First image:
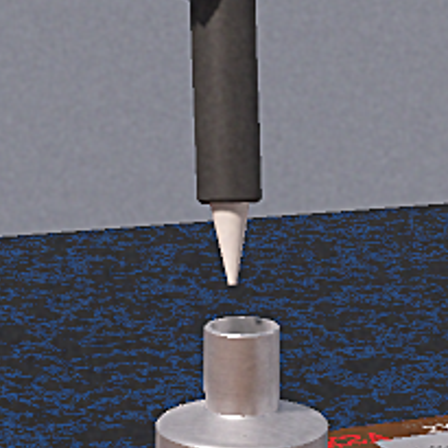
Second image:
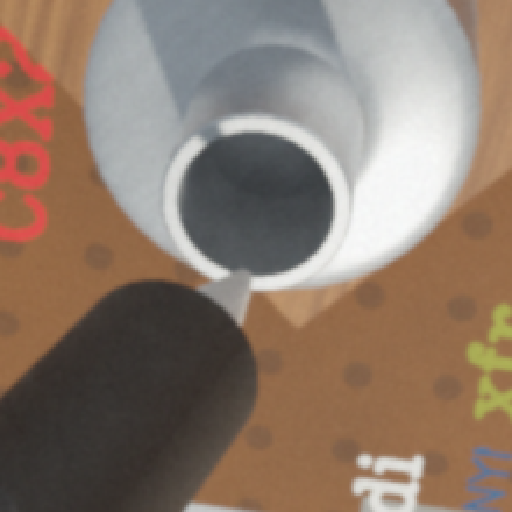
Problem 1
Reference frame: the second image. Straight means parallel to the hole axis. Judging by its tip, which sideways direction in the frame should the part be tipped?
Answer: Left
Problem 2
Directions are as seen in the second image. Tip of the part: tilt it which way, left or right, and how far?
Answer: 12° to the left
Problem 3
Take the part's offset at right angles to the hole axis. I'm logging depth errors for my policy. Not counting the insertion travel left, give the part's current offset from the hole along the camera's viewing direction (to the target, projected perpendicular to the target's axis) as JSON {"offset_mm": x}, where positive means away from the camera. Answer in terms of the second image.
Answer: {"offset_mm": 3}
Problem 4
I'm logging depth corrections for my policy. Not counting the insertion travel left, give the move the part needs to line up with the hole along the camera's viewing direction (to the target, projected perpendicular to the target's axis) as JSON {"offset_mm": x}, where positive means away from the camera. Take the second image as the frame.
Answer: {"offset_mm": -3}
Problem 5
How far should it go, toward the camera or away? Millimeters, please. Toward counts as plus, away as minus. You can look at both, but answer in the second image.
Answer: +3 mm
